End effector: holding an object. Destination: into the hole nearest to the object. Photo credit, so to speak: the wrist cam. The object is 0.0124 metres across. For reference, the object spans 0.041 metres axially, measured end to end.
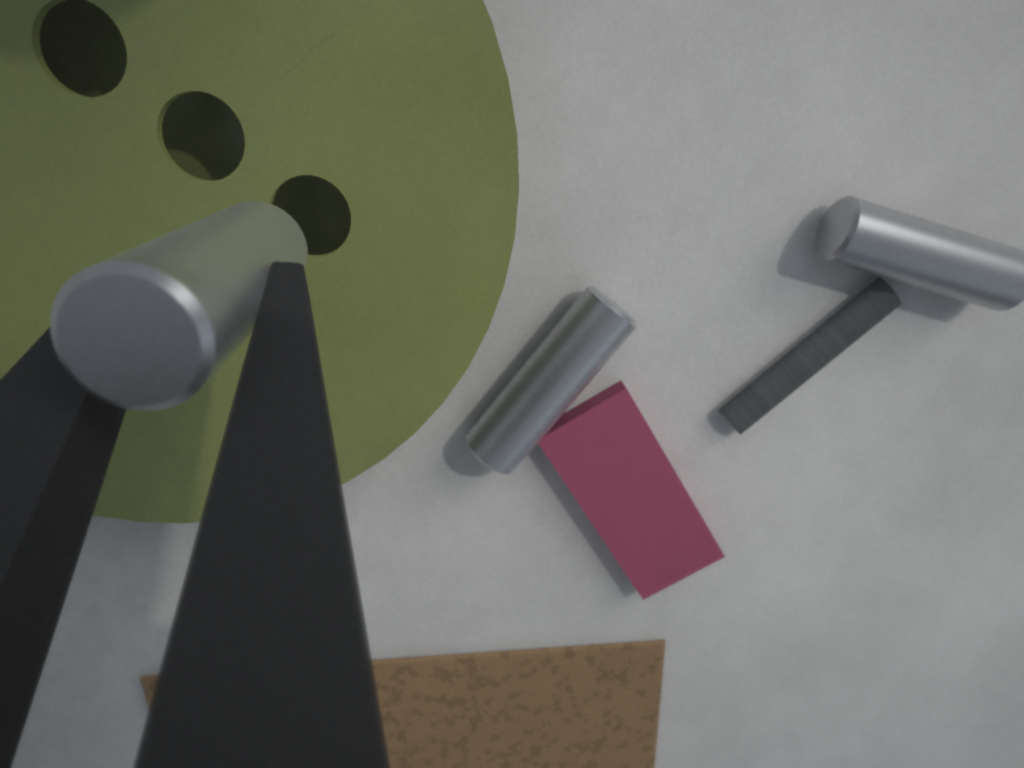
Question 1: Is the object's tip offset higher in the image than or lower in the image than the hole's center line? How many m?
lower, 0.0013 m
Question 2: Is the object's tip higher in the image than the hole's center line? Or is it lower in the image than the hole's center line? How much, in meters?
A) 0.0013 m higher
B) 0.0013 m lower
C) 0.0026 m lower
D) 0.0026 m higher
B
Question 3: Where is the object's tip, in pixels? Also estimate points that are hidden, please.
(261, 248)
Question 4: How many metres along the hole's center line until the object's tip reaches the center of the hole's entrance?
Hard to tell from nearly end-on: roughly 0.0110 to 0.0240 m. A side view would settle it.
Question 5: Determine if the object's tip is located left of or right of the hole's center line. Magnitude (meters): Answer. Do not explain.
left, 0.0028 m
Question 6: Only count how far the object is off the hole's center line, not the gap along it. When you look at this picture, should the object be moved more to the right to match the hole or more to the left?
right
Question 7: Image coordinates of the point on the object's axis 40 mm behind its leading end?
(133, 339)
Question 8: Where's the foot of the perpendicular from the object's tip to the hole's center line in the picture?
(281, 238)
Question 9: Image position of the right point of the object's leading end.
(302, 247)
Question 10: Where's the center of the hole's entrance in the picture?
(310, 217)
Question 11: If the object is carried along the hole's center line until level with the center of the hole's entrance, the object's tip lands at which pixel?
(293, 225)
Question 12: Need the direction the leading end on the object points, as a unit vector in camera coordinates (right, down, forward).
[-0.07, -0.38, 0.92]
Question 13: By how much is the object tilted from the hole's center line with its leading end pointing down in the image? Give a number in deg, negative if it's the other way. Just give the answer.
0.0
